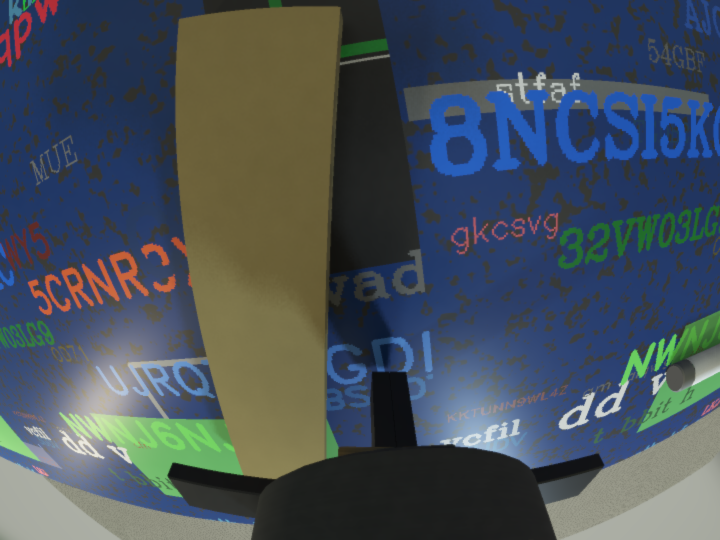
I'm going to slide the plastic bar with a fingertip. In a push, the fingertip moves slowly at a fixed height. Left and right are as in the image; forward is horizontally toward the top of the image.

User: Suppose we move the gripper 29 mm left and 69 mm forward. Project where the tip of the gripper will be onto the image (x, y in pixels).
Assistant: [298, 212]

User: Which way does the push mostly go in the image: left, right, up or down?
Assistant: up

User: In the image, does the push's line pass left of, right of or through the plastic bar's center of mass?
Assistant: Right of it

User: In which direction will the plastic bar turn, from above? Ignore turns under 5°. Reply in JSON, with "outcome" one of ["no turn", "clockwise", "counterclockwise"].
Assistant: {"outcome": "counterclockwise"}

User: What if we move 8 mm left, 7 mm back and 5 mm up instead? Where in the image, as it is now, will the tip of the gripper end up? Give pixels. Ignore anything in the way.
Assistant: [367, 404]

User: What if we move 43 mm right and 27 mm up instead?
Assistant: [510, 427]
